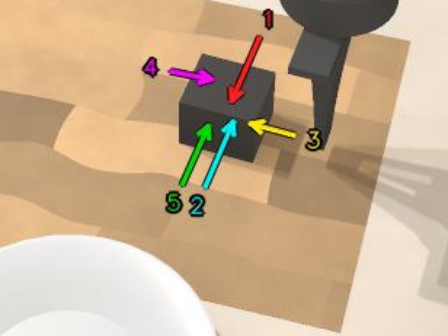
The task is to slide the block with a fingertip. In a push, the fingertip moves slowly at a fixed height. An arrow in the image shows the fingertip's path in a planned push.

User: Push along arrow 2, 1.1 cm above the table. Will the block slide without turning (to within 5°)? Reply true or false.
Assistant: false
